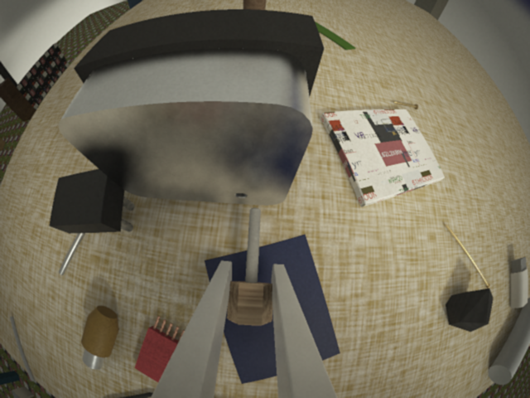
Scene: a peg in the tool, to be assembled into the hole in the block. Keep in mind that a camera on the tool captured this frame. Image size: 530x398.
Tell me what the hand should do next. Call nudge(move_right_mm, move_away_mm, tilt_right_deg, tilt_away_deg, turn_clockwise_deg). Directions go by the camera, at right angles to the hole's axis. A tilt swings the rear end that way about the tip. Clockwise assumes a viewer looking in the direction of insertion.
nudge(-6.2, -1.9, 0, 0, 0)

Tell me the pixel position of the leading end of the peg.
(255, 209)

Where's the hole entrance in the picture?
(241, 195)

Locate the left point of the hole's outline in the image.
(235, 195)

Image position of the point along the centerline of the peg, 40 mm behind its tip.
(250, 309)

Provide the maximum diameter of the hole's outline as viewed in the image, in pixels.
12 px

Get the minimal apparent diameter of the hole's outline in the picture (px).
4 px

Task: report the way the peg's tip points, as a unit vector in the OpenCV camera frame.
[0.04, -0.94, 0.35]

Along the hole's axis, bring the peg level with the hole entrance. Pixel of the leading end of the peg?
(256, 198)
